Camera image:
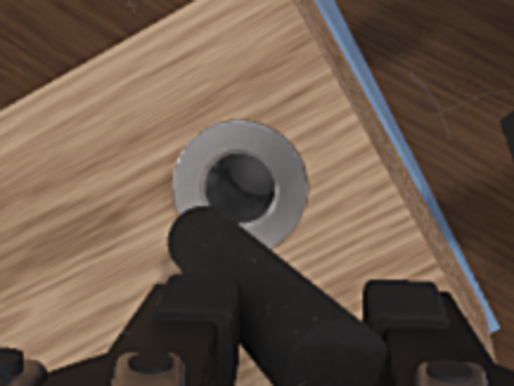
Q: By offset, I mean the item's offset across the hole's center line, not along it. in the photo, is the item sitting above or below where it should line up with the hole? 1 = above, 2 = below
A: 2

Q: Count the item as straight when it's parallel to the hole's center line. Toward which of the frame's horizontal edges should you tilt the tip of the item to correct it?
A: Toward the top edge

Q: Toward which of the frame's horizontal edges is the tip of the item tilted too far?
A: Toward the bottom edge

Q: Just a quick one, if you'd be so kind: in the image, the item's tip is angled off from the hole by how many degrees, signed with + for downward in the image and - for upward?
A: +2°

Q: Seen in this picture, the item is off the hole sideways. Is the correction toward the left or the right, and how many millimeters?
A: Toward the right, 3.0 mm

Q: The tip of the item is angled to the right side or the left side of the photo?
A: It is angled to the left side.

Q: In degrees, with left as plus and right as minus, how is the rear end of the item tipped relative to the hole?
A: -21°
